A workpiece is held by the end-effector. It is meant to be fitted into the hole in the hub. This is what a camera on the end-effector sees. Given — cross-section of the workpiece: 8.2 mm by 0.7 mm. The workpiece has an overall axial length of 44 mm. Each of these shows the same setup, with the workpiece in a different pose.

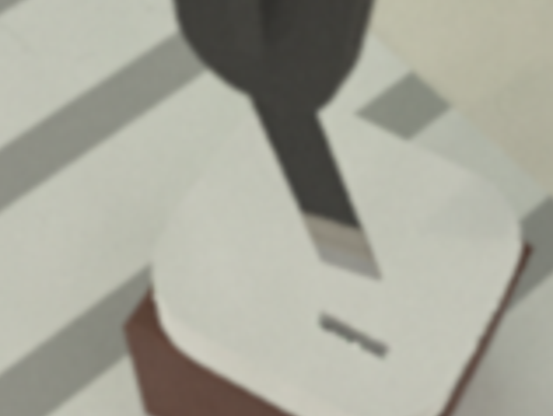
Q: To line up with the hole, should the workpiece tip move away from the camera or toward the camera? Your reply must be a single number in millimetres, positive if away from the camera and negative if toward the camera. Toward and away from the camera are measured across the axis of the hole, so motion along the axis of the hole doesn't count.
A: -4
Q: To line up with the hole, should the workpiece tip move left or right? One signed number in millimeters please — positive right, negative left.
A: 2
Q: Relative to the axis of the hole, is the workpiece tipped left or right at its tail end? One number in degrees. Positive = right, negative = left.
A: -19
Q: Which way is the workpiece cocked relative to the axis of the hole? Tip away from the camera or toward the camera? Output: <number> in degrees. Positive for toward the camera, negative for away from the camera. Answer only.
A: 7
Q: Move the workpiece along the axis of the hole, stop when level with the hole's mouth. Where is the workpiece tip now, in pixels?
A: (345, 306)
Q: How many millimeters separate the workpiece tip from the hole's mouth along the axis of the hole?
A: 10 mm

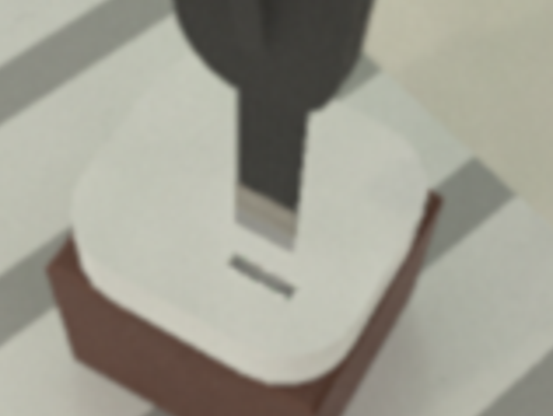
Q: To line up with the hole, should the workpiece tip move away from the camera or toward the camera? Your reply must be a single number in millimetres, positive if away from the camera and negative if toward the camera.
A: 0
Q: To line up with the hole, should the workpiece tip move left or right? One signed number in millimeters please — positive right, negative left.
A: 0
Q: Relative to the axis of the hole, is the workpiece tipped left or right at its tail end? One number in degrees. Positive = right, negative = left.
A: 0
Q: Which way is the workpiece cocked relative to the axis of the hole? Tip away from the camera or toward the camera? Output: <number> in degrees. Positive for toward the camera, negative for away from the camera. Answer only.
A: 0
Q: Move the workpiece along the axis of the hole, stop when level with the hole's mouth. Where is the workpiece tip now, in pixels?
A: (262, 275)
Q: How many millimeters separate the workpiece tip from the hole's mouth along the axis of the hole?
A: 11 mm

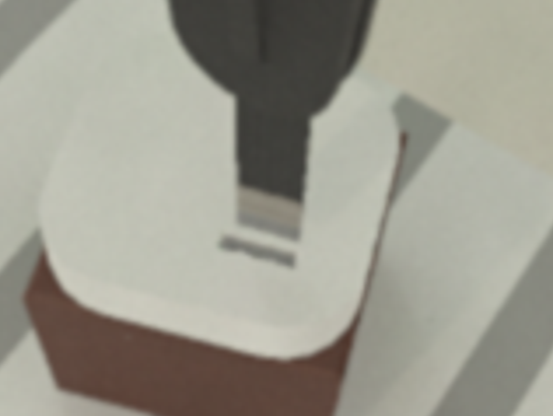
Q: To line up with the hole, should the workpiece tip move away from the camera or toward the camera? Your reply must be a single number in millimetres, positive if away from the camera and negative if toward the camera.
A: -1
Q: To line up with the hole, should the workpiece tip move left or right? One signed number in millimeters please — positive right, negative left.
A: -1
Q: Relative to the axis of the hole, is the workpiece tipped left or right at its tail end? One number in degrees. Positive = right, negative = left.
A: -1
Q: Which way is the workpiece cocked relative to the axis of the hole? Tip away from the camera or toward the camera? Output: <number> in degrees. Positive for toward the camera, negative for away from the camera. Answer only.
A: -1
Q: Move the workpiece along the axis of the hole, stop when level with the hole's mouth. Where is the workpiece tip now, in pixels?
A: (267, 243)
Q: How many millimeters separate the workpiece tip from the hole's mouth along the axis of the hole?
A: 3 mm

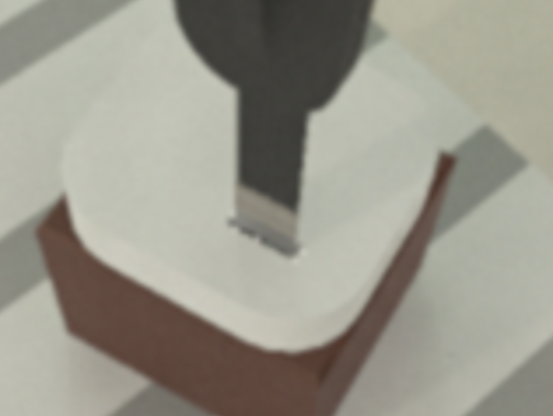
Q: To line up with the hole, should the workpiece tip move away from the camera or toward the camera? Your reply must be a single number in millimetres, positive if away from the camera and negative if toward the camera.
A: 0
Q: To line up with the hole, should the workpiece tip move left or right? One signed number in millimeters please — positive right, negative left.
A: 0
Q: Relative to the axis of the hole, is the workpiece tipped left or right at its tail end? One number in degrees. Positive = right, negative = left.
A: 0
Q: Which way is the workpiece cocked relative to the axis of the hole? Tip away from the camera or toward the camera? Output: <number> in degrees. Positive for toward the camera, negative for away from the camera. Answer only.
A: 0
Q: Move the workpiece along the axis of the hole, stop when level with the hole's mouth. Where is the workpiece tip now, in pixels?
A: (264, 238)
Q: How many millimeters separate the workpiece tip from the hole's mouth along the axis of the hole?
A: 1 mm

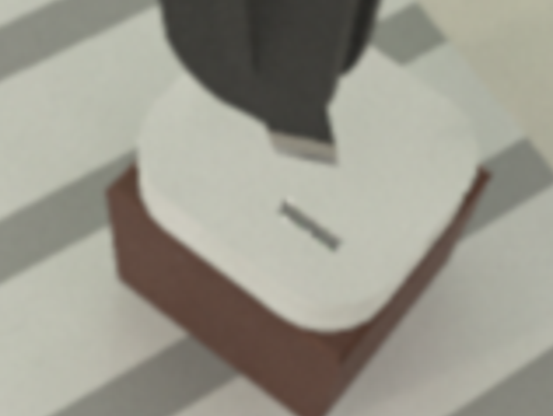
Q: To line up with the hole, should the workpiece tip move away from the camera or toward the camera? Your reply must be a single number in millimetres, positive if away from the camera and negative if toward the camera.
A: -1
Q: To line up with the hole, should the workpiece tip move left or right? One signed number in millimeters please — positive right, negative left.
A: 2
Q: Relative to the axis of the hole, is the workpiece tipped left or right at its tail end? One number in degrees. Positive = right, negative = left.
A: -7
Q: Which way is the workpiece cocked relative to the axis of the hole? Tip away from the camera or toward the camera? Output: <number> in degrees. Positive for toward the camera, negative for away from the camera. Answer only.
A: -15
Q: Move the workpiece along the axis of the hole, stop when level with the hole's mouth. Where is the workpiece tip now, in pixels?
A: (296, 212)
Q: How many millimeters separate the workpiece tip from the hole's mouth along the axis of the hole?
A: 16 mm

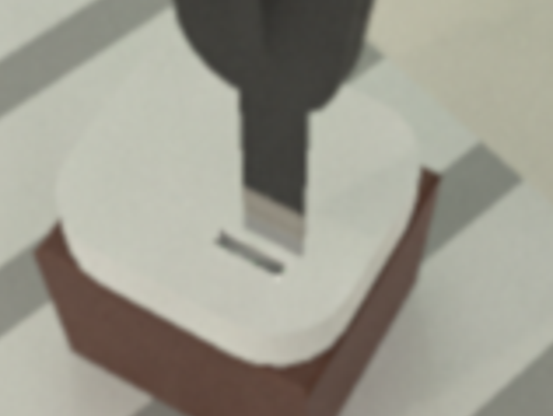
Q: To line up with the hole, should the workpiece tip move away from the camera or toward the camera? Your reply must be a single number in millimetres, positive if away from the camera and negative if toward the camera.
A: 2
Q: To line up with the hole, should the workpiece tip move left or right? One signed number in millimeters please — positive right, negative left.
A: -3
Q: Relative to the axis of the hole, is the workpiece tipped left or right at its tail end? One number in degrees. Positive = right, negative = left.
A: 0
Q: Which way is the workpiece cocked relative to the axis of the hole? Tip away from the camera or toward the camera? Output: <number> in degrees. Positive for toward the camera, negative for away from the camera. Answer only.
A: 0
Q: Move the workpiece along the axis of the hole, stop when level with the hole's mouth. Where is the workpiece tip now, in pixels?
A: (273, 264)
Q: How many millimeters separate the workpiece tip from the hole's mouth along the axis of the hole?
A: 6 mm

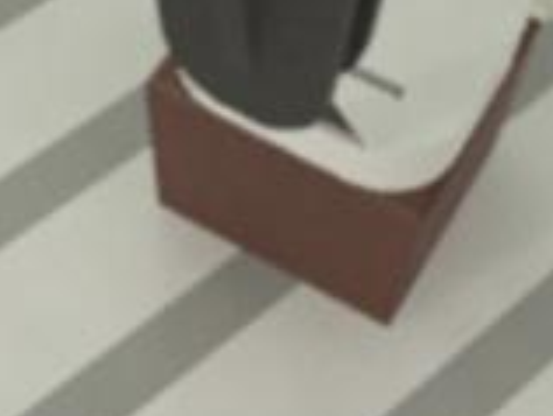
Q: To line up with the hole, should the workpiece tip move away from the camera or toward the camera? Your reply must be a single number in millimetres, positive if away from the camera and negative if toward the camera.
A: 10
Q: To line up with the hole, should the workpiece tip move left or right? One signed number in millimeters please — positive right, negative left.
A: 3
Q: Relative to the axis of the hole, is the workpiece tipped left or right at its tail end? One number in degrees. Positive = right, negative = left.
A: -10
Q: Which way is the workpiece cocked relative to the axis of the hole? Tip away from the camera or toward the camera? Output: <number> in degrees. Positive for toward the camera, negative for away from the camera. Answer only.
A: -22
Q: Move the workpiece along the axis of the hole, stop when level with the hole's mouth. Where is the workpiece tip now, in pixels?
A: (336, 136)
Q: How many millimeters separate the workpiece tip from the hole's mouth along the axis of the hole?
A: 0 mm

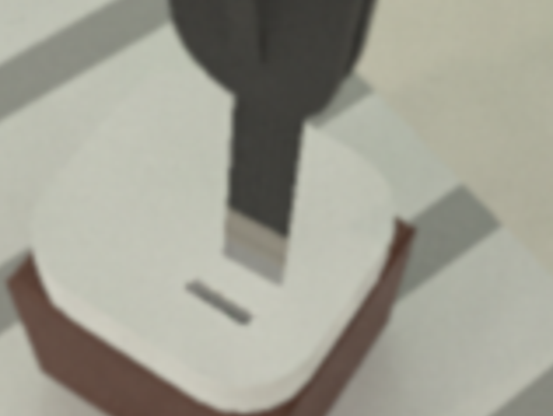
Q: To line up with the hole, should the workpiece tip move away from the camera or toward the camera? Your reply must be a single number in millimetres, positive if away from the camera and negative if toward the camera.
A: 1
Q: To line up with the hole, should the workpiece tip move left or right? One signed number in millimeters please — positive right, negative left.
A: -4
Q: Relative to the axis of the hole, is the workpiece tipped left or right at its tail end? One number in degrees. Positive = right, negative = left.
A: 2
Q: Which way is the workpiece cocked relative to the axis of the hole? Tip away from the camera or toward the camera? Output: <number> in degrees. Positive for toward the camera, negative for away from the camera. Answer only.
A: 7
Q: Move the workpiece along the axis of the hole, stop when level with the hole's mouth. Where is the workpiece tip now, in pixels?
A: (251, 305)
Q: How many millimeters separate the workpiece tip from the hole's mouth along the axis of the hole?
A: 11 mm
